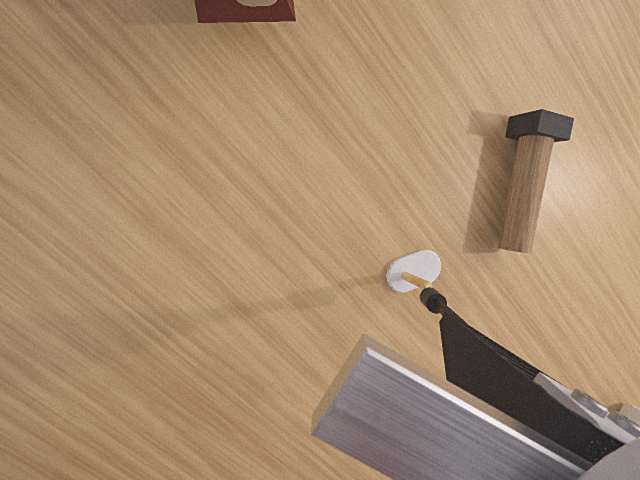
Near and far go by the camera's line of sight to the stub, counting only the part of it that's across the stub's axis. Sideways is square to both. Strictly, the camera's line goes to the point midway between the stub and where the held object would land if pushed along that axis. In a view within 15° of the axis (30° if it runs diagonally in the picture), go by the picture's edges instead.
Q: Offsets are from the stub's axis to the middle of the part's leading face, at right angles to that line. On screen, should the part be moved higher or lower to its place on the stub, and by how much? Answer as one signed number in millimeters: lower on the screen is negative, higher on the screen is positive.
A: +5 mm
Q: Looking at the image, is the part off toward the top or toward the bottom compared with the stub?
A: It's off toward the bottom of the image.
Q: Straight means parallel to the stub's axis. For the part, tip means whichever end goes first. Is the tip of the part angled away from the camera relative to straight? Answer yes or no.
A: yes
